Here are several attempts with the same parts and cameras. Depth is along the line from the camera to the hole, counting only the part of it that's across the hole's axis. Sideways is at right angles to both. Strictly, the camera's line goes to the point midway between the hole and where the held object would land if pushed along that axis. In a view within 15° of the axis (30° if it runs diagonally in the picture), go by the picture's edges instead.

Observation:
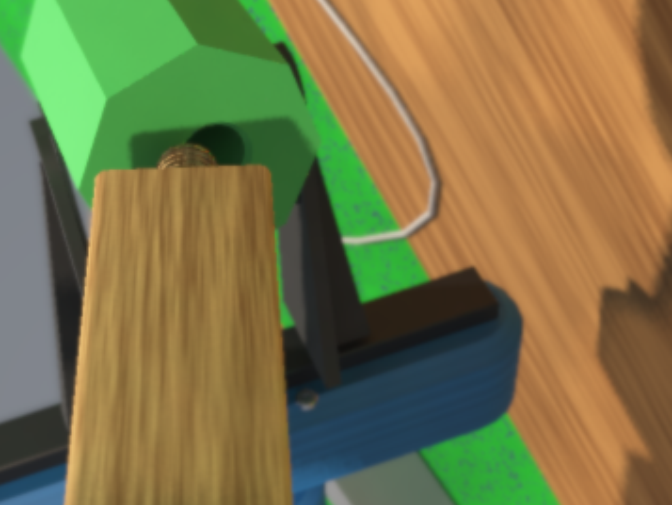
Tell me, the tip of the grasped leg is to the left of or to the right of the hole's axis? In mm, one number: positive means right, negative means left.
-4.5

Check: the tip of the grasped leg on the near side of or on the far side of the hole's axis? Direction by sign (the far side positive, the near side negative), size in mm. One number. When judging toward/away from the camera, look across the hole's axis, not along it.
-3.2

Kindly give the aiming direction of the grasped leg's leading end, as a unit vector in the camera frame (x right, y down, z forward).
[0.00, -0.71, 0.71]

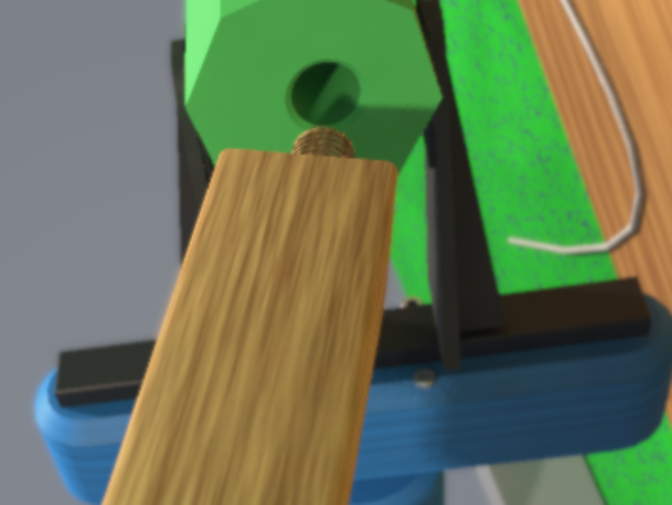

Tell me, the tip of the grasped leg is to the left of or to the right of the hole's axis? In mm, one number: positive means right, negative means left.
-1.7

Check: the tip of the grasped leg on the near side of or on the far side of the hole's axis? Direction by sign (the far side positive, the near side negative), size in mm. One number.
+2.4

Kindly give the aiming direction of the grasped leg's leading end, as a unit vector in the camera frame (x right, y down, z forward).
[0.21, -0.72, 0.66]

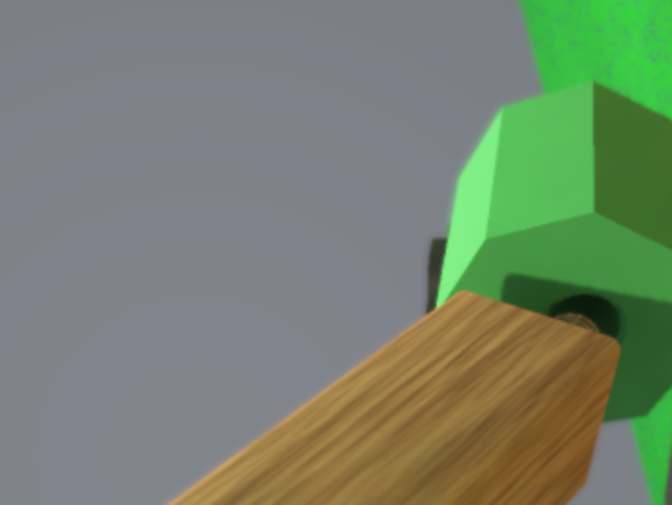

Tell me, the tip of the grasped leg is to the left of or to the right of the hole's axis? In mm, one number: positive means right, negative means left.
-1.3

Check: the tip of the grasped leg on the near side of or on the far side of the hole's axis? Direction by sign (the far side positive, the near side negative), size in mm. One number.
+1.2

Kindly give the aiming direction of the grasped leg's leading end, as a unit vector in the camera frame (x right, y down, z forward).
[0.61, -0.42, 0.67]

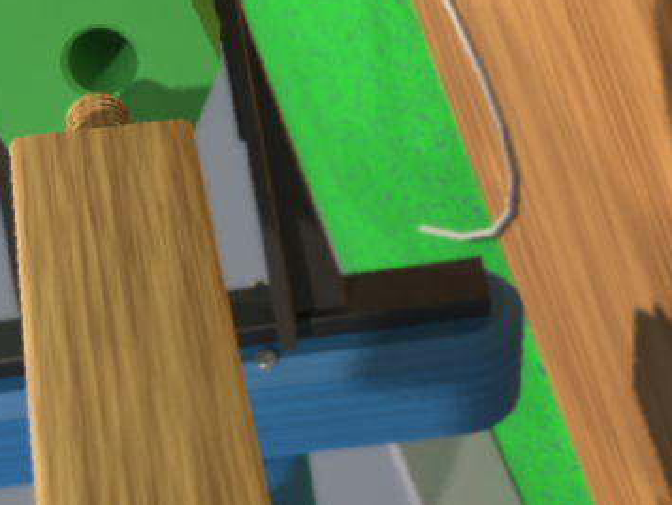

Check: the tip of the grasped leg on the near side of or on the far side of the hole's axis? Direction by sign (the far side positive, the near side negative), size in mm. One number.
+3.2

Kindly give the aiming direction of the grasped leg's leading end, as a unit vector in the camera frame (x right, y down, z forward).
[-0.13, -0.77, 0.63]
